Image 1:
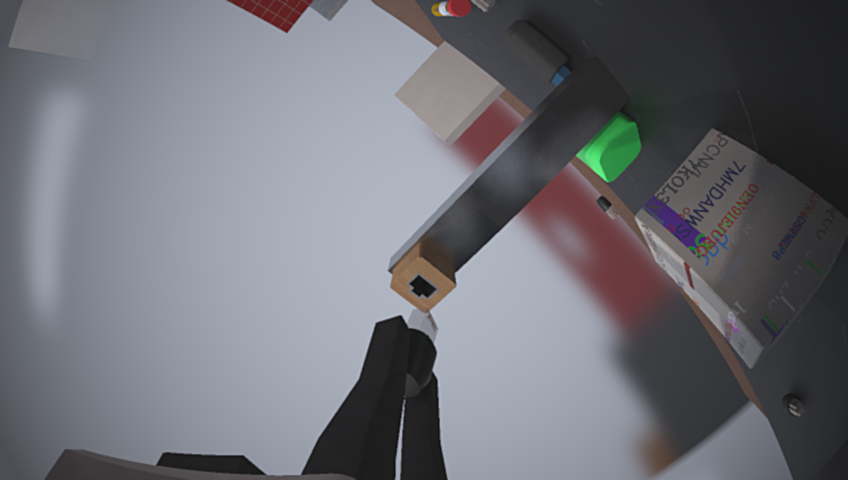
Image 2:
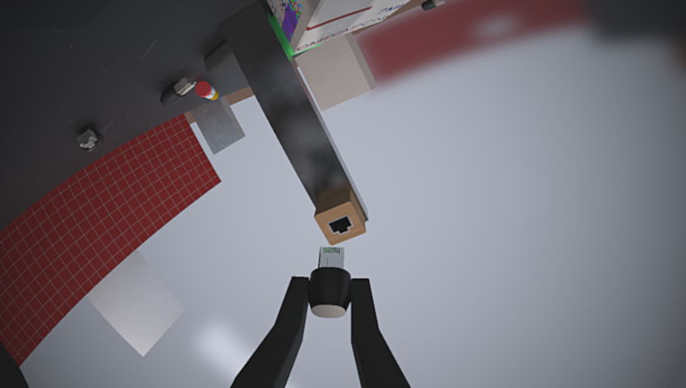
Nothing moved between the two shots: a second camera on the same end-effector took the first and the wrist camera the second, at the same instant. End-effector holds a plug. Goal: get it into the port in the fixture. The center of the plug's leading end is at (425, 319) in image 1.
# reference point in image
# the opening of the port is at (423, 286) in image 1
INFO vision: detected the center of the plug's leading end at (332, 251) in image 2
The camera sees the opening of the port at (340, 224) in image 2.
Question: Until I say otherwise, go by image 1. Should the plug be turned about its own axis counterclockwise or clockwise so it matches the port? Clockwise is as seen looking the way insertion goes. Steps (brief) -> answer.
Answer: Across its leading end, its midline runs from (415, 320) to (435, 317)
Matched to the port, that would run from (418, 324) to (433, 314)
So it's rolled about 26° clockwise
So: Counterclockwise

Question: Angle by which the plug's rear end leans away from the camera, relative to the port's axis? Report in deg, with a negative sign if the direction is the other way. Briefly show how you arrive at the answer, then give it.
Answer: Leading end at (425, 319)
20 mm back along its center line: (412, 354)
If it were straight, that would be at (425, 352)
The difference has a component of 3.9 px farther from the camera
At about 2.07 px/mm, that's 3.9 / 2.07 = 1.9 mm
Its rear end leans asin(1.9 / 20) = 5° that way, so its leading end points closer to the camera
So: 5

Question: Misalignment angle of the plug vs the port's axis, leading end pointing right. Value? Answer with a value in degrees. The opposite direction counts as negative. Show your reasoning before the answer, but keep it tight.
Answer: Leading end at (425, 319)
20 mm back along its center line: (412, 354)
If it were straight, that would be at (425, 352)
The difference has a component of 12.3 px left
At about 2.84 px/mm, that's 12.3 / 2.84 = 4.3 mm
Its rear end leans asin(4.3 / 20) = 12° that way, so its leading end points right
So: 12

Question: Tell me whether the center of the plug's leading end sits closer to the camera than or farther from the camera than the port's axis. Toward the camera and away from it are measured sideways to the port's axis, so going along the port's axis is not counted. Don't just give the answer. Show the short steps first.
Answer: Image 1: leading end at (425, 319), port at (423, 286)
Image 2: leading end at (332, 251), port at (340, 224)
Let g be the gap along the axis, d the offset away from image 1's camera, and s the offset to the right in image 1
s ≈ 1.6 mm
In image 1 it looks 13.0 mm out along the axis: 0.51 g + 0.86 d - 0.01 s = 13.0
In image 2 it looks -3.1 mm across the axis (right is positive): 0.93 d + 0.36 s = -3.1
Solving: g = 32.2 mm, d = -4.0 mm
So: Closer
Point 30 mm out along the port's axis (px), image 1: (421, 323)
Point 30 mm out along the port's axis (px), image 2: (338, 253)
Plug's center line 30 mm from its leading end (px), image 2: (328, 304)
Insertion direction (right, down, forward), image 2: [0.02, -0.39, 0.92]
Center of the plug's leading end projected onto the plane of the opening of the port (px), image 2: (335, 219)
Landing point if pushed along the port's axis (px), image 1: (426, 279)

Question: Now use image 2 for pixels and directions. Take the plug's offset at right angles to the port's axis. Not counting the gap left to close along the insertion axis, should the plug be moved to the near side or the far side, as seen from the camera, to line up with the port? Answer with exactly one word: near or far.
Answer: far

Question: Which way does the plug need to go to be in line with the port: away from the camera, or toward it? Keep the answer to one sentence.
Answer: It needs to go away from the camera.
